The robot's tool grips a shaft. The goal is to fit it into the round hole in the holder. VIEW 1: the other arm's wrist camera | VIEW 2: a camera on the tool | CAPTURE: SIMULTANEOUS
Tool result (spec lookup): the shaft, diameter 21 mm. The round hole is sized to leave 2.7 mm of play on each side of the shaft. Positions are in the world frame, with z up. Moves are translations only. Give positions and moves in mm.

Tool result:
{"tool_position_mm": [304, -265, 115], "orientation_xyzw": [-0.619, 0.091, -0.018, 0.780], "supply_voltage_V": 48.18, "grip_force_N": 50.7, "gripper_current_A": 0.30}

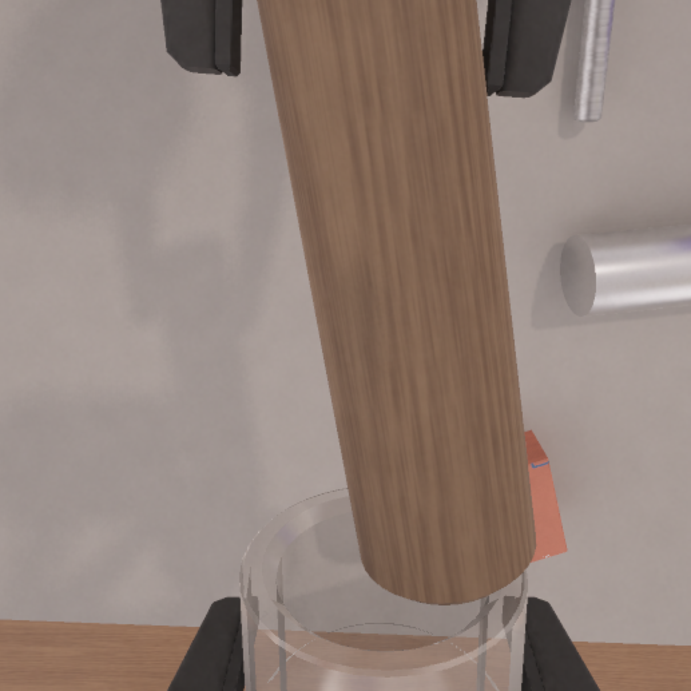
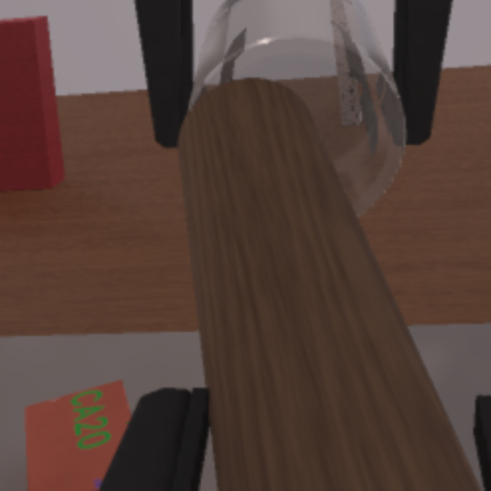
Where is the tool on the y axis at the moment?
-265 mm

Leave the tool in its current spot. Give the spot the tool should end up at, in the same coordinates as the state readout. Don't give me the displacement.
[304, -265, 115]
